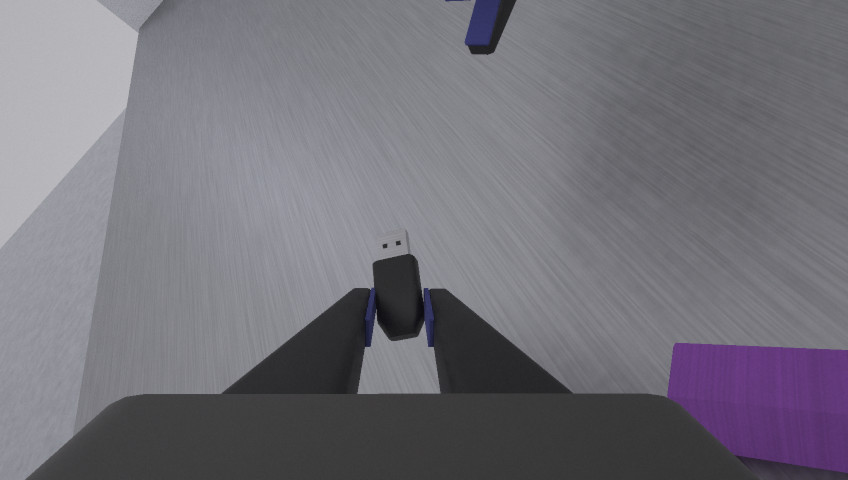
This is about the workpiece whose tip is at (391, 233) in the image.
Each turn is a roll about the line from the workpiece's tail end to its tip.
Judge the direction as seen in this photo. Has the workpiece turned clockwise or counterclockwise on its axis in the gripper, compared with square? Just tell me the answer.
Counterclockwise
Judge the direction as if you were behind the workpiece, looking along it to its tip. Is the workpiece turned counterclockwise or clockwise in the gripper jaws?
Counterclockwise
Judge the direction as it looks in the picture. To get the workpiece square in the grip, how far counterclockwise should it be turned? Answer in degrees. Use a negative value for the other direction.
-17
